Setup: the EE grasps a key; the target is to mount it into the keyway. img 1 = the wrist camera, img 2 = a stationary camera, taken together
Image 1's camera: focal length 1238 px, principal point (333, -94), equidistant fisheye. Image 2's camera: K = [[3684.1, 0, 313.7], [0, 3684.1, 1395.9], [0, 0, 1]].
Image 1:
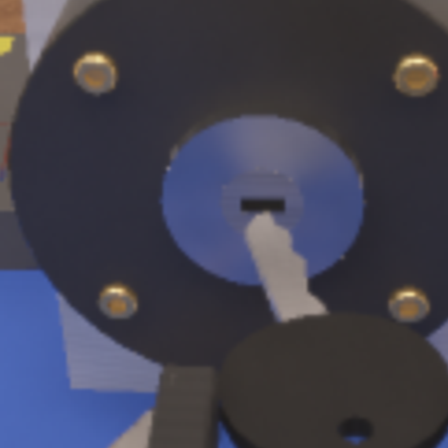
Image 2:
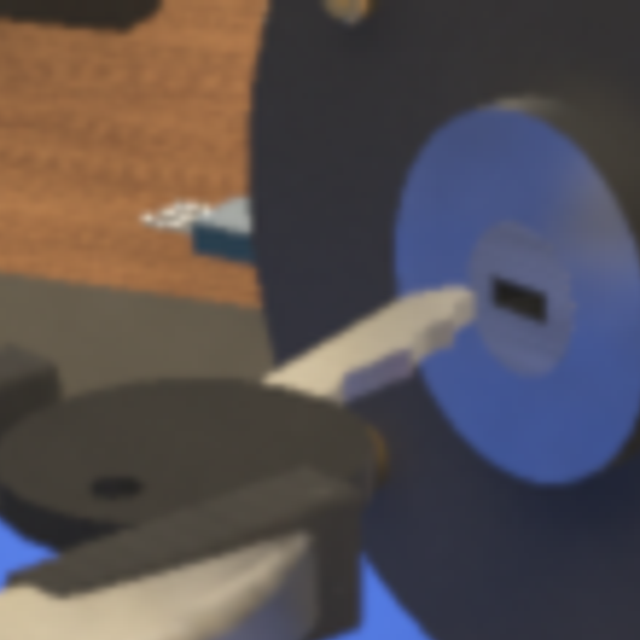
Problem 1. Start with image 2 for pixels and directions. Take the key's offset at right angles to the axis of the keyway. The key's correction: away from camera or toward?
Away from the camera.

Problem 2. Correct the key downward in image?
Yes

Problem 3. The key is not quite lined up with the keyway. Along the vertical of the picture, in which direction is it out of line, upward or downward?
Upward

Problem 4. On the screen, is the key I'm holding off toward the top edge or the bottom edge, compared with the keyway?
top

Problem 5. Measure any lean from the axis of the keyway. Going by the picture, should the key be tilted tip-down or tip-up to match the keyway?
tip-down

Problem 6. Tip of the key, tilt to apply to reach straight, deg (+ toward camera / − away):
14°

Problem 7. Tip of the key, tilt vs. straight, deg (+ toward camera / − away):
-14°

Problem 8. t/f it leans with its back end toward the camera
true
